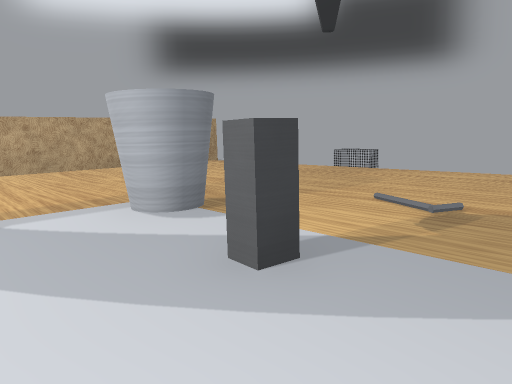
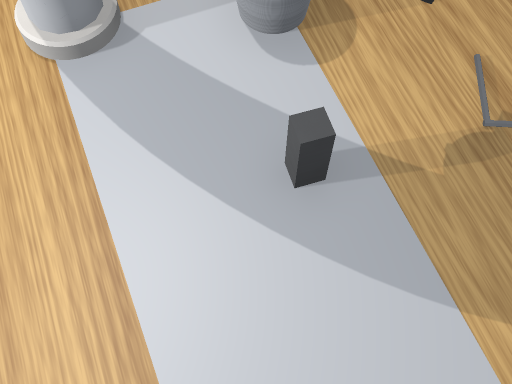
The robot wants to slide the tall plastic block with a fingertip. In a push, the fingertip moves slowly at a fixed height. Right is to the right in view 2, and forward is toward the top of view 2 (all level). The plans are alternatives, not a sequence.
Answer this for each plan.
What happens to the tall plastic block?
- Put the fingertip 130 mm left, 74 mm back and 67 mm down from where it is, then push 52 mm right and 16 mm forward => It starts to tip over.
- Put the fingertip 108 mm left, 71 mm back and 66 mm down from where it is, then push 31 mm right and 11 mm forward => It starts to tip over.
